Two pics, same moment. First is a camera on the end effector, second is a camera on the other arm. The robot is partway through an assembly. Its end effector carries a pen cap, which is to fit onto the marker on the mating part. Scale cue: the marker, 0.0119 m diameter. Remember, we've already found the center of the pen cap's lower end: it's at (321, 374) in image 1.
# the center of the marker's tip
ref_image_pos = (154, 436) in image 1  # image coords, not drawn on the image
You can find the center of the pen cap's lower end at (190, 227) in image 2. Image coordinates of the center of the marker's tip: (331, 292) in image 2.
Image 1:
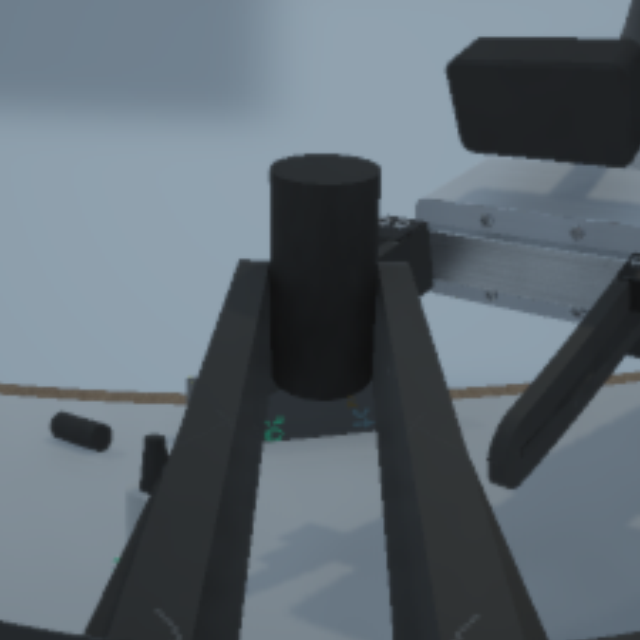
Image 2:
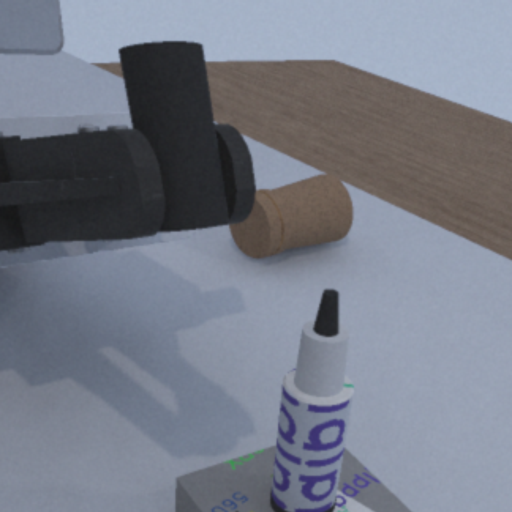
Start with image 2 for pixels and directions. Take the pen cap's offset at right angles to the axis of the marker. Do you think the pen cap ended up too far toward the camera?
Yes

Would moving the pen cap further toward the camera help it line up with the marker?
No

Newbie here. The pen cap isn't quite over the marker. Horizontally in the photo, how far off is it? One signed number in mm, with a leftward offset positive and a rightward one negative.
+29 mm

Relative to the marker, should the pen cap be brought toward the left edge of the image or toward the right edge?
It should be brought toward the right edge.

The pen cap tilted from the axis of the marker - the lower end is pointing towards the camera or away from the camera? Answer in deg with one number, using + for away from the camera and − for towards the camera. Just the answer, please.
-17

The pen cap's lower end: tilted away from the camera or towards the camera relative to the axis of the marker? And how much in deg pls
Towards, 17 deg

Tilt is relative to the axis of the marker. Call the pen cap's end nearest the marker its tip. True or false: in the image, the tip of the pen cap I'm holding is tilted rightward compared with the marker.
True
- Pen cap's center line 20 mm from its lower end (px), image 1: (324, 251)
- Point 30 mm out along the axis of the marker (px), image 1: (153, 261)
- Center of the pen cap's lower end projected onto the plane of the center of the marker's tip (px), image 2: (189, 292)
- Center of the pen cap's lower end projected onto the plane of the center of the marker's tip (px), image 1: (321, 463)

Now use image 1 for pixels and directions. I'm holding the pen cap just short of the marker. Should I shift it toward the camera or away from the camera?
I should shift it away from the camera.

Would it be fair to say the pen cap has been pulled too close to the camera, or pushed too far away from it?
pulled
